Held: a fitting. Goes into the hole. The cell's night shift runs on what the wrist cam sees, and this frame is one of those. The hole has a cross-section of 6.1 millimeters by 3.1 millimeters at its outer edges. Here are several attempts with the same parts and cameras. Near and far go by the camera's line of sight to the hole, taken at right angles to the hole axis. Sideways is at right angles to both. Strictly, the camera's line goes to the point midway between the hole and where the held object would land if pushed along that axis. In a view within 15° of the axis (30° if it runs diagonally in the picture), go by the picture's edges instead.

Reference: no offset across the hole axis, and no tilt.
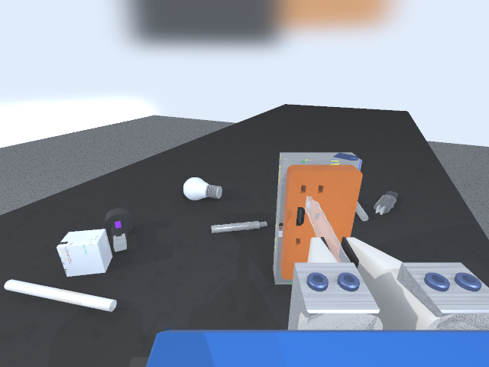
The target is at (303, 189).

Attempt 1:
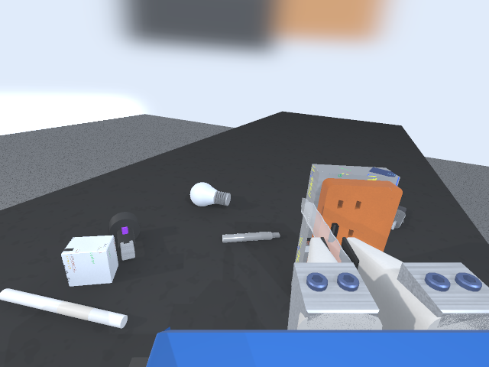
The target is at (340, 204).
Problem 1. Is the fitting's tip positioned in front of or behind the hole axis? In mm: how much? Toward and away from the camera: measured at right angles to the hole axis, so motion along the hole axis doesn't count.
In front, 16.1 mm
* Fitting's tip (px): (303, 201)
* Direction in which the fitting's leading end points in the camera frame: [-0.05, -0.38, 0.92]

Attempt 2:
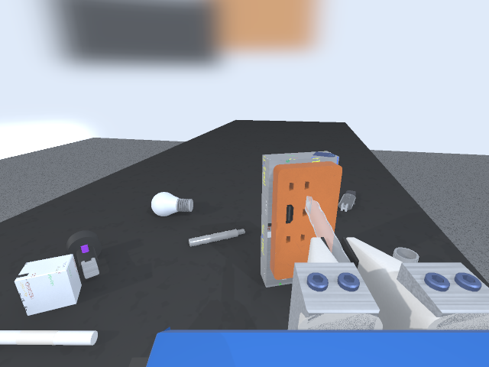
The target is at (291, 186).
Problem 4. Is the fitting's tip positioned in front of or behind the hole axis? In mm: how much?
Behind, 1.4 mm
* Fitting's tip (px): (308, 199)
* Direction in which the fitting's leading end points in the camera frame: [0.00, -0.41, 0.91]

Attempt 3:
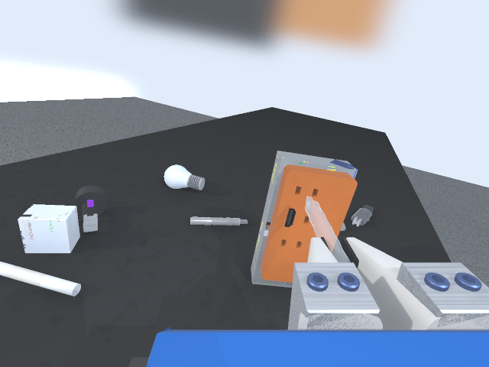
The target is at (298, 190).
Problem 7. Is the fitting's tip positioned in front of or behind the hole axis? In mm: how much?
Behind, 2.1 mm
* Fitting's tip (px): (308, 199)
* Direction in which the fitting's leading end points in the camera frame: [0.00, -0.41, 0.91]
